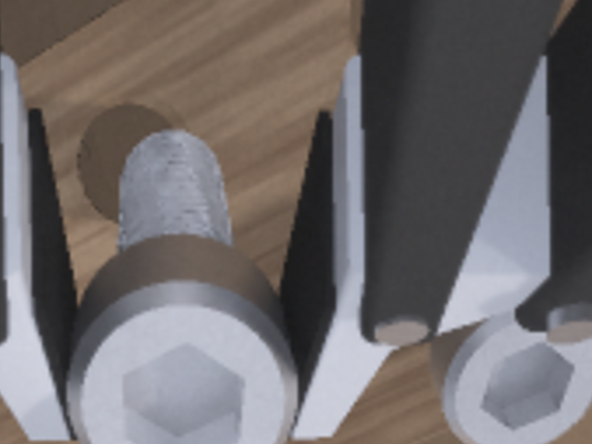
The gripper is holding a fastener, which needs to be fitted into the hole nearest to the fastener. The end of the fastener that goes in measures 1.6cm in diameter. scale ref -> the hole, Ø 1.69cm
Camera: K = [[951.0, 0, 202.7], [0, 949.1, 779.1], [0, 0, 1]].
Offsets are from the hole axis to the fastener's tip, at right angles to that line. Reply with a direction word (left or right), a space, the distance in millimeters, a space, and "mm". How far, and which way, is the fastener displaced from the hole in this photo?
right 6.2 mm
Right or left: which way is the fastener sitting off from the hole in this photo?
right
